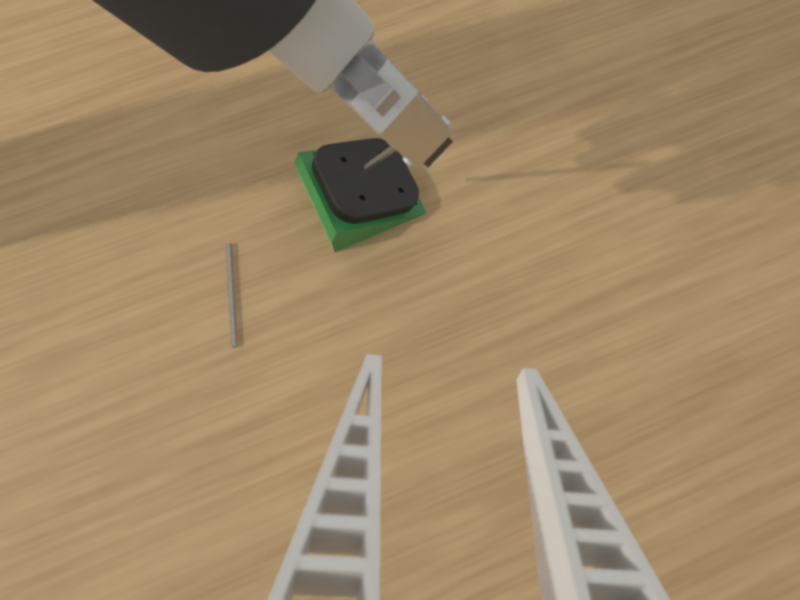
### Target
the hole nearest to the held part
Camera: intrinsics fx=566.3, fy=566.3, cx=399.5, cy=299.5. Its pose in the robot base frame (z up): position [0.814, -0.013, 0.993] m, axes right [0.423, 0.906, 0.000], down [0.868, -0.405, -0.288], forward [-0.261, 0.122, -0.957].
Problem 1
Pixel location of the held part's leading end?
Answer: (366, 167)
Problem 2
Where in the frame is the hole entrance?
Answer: (362, 197)
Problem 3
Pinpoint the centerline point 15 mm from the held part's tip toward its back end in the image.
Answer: (379, 158)
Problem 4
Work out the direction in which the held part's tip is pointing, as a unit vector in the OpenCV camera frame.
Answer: [-0.49, 0.12, 0.86]
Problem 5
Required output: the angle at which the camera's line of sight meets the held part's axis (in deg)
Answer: 33
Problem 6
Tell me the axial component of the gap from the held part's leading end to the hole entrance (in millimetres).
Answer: 19.1
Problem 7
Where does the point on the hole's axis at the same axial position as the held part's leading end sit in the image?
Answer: (373, 177)
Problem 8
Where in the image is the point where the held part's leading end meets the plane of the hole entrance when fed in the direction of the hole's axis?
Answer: (356, 188)
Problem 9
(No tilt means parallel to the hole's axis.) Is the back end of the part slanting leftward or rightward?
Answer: It slants rightward.
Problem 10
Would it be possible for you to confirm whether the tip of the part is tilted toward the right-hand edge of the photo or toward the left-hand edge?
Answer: It is tilted toward the left-hand edge.
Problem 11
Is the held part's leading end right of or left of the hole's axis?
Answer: Left
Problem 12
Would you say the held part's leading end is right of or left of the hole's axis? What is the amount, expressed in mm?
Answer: 5.7 mm left
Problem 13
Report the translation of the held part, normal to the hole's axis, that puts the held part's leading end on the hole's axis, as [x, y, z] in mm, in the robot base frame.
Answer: [6.7, 1.0, -0.4]
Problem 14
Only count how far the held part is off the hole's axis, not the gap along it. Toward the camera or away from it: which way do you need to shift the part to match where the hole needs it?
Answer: Toward
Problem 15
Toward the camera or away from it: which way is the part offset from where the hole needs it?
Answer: Away
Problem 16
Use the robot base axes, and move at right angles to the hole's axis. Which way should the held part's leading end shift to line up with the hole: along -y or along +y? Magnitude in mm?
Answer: 1.0 mm +y
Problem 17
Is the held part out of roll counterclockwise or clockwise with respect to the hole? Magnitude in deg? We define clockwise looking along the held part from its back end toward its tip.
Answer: Unclear from this view: somewhere between 17° clockwise and 32° counterclockwise. I'd look again from closer, or from another side.
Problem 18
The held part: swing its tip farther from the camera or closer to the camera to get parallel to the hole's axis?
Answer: Closer
